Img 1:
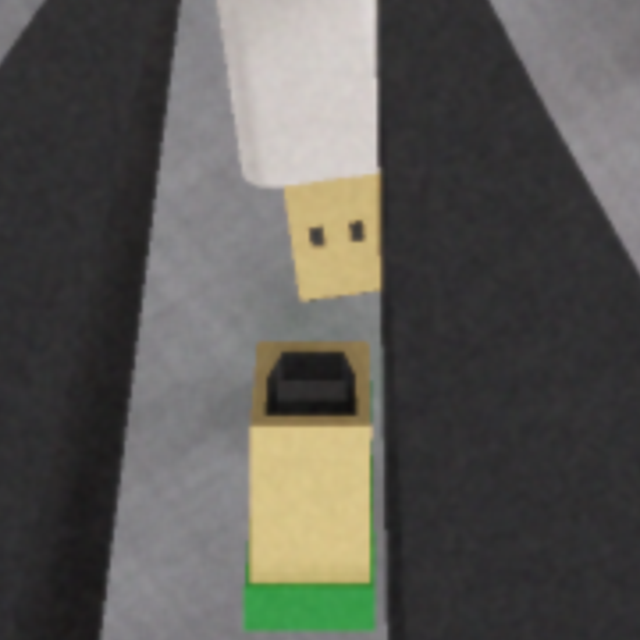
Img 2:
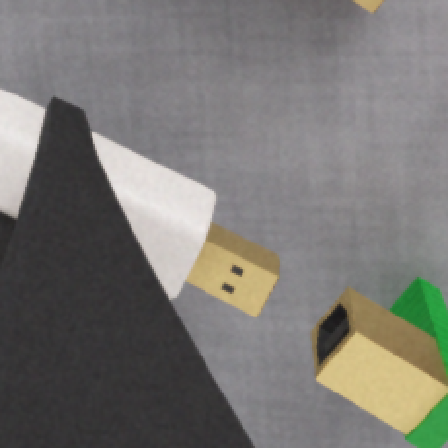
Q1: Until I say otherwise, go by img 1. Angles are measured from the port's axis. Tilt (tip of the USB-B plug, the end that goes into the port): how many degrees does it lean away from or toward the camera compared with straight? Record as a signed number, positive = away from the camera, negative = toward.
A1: -4.7°
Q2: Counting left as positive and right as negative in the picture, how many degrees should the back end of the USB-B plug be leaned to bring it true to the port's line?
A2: -8.2°
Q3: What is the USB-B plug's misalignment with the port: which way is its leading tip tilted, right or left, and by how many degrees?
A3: Right, 8.2 degrees
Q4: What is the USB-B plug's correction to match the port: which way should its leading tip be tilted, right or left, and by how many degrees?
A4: Left, 8.2 degrees
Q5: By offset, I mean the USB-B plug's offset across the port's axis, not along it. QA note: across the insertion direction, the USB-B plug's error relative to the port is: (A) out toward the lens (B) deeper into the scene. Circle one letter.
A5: A
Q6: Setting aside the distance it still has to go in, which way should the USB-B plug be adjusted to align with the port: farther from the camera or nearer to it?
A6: Farther
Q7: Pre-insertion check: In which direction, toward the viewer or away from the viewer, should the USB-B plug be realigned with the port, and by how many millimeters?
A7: Away from the viewer, 2.2 mm
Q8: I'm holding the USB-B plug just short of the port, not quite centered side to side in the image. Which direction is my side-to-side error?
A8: Rightward.
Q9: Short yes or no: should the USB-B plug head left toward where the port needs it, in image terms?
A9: Yes
